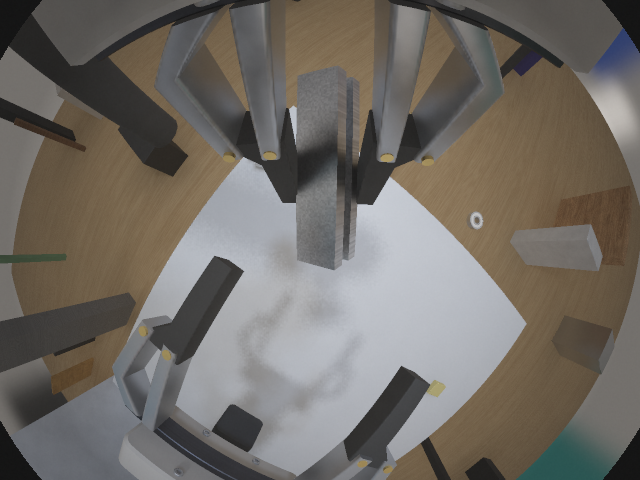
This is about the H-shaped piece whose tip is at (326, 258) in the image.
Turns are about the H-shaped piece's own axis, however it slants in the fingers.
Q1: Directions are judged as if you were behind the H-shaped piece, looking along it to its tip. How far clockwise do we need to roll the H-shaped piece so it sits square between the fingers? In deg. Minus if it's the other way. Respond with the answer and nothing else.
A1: -31
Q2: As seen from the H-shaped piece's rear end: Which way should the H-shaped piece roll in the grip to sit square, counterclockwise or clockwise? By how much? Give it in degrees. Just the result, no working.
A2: counterclockwise, 31 deg
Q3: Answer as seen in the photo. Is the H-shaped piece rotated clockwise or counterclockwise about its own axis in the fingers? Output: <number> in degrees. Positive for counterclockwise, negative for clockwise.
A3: -31
